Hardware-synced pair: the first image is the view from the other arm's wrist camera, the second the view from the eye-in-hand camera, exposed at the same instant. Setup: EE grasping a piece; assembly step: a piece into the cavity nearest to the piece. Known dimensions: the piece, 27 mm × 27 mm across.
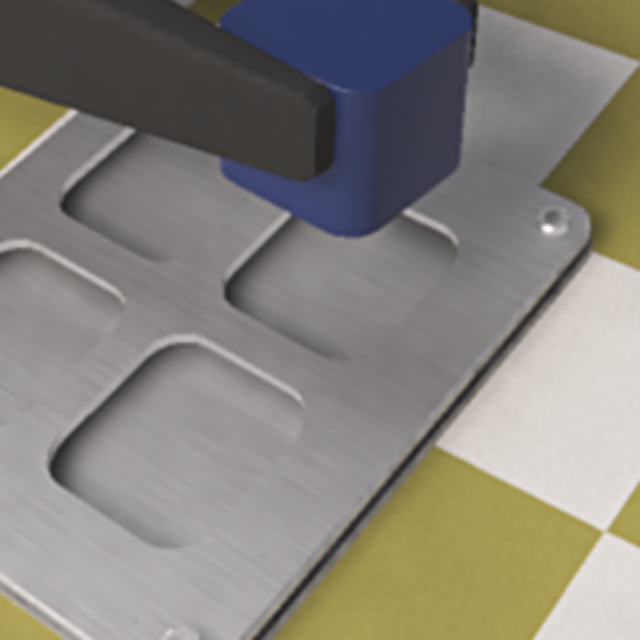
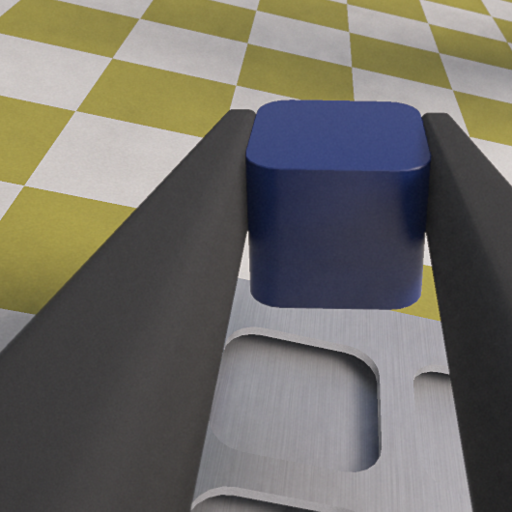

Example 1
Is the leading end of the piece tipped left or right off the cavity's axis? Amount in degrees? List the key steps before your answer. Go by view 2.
Leading end at (336, 260)
20 mm back along its center line: (338, 152)
If it were straight, that would be at (366, 158)
The difference has a component of 29.5 px left
At about 6.39 px/mm, that's 29.5 / 6.39 = 4.6 mm
Its top leans asin(4.6 / 20) = 13° that way, so its leading end points right
Final answer: 13° right
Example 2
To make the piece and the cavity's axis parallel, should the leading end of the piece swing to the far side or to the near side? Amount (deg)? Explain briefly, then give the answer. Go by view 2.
If it were straight, the piece would be seen about 55° from end-on
It's seen about 57° from end-on
Its top leans 57 - 55 = 2° to the far side, so its leading end points to the near side
Final answer: 2° to the far side
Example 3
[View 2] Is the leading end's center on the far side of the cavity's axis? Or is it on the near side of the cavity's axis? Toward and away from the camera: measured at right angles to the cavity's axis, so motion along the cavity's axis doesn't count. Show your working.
View 2: leading end at (336, 260), cavity at (299, 393)
View 1: leading end at (341, 162), cavity at (340, 265)
Let g be the gap along the axis, d the offset away from view 2's camera, and s the offset to the right in view 2
s ≈ -0.6 mm
In view 2 it looks 21.8 mm out along the axis: 0.72 g + 0.7 d = 21.8
In view 1 it looks 14.0 mm out along the axis: 0.67 g - 0.62 d - 0.4 s = 14.0
Solving: g = 25.3 mm, d = 5.1 mm
Final answer: Far side
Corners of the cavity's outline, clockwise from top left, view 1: (203, 291), (327, 169), (475, 240), (354, 374)
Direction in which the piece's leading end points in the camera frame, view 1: [-0.08, 0.85, 0.52]
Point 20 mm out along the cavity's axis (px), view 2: (326, 305)
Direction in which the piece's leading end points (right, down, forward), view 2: [-0.02, 0.92, 0.40]
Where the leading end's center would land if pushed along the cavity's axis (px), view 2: (302, 371)
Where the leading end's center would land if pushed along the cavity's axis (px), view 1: (366, 280)
